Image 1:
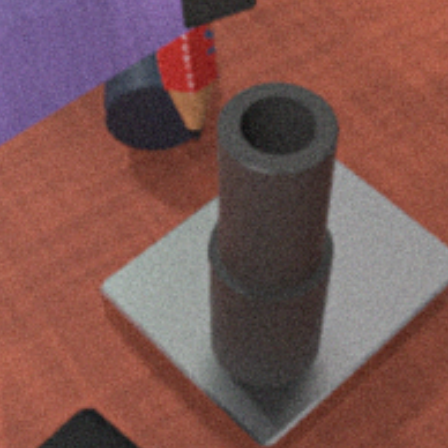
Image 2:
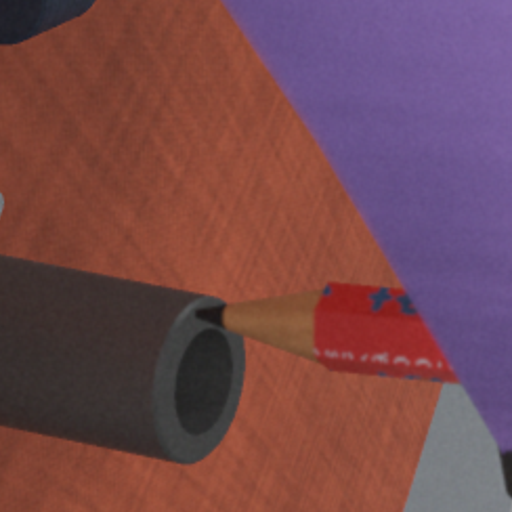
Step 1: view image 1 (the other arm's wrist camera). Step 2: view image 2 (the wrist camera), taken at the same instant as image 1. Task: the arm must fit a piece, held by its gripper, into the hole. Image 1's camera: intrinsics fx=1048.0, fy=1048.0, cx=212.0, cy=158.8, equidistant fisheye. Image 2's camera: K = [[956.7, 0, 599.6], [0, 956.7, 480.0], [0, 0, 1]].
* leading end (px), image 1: (197, 139)
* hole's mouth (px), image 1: (278, 125)
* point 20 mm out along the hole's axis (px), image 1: (283, 37)
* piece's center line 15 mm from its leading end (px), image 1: (187, 67)
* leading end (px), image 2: (197, 313)
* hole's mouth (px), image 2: (205, 381)
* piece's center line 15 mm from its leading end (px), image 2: (339, 328)
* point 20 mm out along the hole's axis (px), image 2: (368, 415)
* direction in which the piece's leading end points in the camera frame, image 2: [-0.99, -0.11, 0.07]
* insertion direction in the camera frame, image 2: [-0.98, -0.20, 0.08]
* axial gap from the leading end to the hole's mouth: 5 mm
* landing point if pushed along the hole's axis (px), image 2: (154, 305)
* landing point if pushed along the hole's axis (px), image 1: (197, 157)
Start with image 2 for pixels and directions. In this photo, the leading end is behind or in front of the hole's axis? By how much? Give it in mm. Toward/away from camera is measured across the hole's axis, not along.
in front, 13 mm
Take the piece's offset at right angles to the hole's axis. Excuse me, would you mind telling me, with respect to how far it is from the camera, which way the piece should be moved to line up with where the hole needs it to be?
Farther from the camera
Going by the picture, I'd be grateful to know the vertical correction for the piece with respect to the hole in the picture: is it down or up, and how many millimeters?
Down, 7 mm
